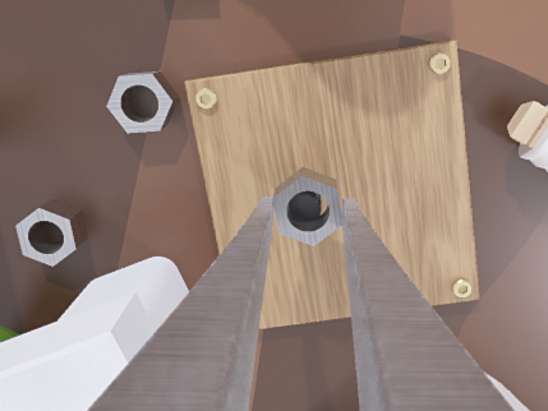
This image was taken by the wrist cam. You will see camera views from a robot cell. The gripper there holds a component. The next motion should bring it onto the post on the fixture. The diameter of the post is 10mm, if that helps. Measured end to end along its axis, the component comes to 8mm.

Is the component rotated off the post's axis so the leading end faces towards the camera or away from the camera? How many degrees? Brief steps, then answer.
If it were straight, the component would be seen about 19° from end-on
It's seen about 19° from end-on
Its tail end leans 19 - 19 = 0°
Answer: 0 deg

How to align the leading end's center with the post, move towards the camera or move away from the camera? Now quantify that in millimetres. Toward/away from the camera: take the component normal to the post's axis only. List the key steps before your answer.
Leading end at (308, 200), post at (302, 210)
Gap along the axis ≈ 1.1 mm
Pushed straight on, it lands at (308, 198)
Its miss has a component of 12.2 px towards the camera
Scale that way ≈ 3.6 px/mm
Offset = 12.2 / 3.6 = 3.4 mm
Answer: Away, 3.4 mm
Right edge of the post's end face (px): (320, 211)
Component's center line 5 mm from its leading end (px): (308, 206)
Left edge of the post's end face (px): (284, 210)
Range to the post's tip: 14.1 cm
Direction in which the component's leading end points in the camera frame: [0.00, -0.21, 0.98]
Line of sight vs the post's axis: 20 deg
